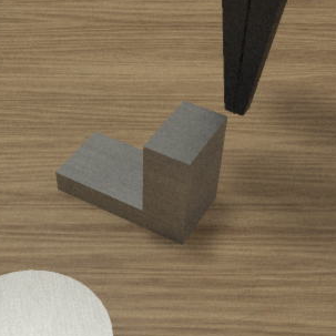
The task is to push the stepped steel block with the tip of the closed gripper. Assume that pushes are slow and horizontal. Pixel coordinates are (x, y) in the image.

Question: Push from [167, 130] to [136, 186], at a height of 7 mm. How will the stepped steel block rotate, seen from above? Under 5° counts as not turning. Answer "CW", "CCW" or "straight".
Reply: CCW

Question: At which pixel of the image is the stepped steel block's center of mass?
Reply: [159, 175]

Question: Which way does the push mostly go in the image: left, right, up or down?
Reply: down
